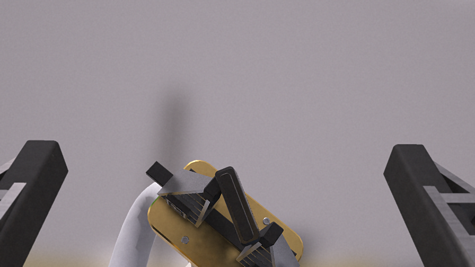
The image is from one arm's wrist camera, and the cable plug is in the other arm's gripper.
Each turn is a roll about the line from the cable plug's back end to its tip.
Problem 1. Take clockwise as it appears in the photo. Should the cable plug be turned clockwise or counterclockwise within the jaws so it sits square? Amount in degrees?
30° counterclockwise
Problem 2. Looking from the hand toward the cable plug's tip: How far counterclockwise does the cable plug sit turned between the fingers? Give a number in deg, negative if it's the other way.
30
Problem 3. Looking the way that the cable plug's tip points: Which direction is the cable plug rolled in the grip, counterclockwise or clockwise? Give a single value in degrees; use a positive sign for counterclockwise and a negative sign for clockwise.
30
